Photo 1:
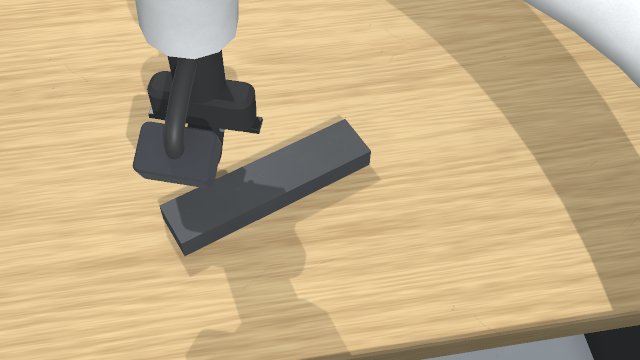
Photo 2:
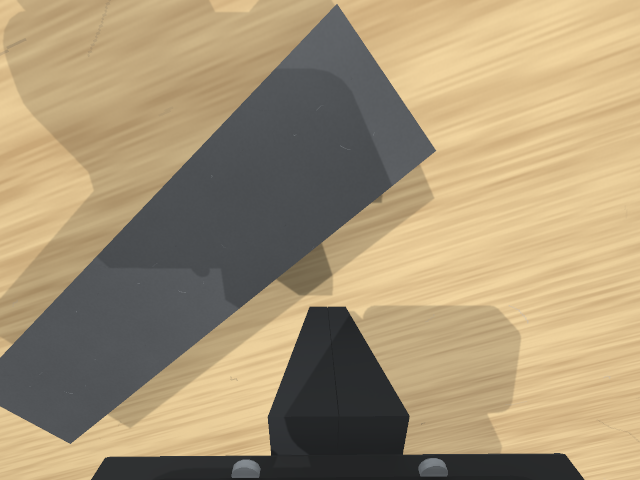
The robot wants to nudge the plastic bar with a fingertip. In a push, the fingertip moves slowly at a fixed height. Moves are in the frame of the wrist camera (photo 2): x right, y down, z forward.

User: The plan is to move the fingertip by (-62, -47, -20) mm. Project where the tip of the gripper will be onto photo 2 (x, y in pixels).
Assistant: (139, 186)

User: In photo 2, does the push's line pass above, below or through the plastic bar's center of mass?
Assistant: Above it

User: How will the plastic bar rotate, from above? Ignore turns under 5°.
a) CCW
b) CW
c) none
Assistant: a

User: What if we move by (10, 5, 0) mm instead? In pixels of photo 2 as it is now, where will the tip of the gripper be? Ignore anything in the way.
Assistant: (352, 327)
